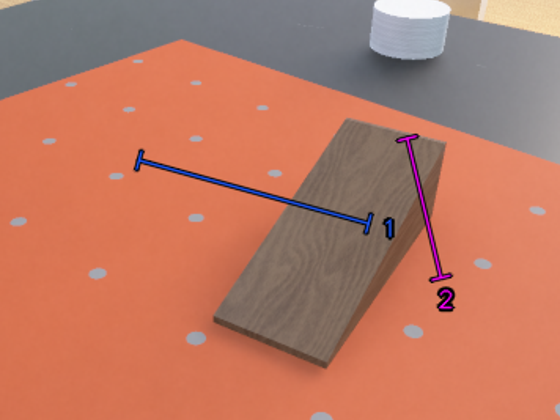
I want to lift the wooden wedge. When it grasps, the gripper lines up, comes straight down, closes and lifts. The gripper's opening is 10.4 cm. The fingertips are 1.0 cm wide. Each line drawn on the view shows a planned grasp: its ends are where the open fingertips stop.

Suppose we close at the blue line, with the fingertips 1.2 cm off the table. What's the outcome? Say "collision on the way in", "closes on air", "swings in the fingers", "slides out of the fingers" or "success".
collision on the way in
